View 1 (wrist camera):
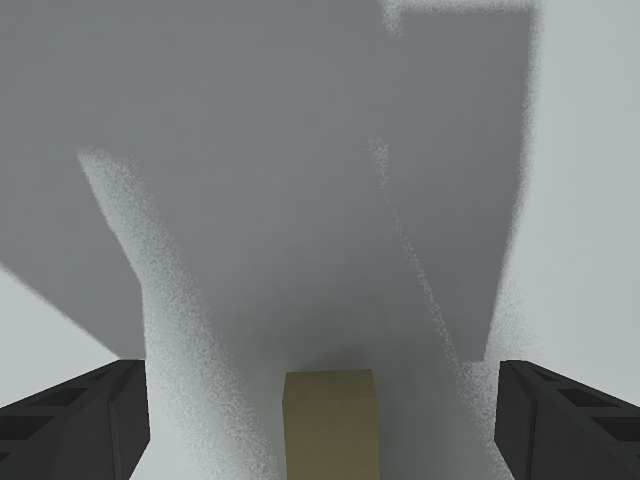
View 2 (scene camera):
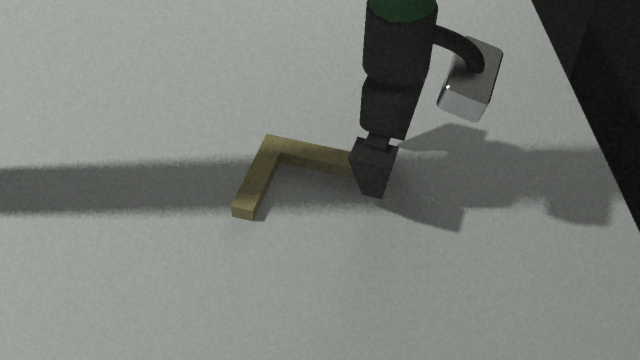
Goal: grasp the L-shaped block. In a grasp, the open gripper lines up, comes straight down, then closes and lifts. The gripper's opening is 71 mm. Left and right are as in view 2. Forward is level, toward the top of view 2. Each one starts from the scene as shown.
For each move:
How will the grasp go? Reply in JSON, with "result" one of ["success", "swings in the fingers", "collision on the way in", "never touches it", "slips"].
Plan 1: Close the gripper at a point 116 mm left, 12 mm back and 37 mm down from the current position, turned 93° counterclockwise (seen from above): {"result": "collision on the way in"}
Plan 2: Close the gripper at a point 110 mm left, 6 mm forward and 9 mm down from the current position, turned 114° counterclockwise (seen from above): {"result": "collision on the way in"}
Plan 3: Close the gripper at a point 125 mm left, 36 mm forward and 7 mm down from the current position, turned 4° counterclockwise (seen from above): {"result": "never touches it"}
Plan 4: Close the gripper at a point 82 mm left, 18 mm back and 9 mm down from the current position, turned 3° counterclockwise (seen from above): {"result": "collision on the way in"}
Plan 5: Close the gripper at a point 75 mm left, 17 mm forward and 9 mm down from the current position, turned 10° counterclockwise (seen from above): {"result": "success"}
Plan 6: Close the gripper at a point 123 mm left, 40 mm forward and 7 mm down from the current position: {"result": "never touches it"}
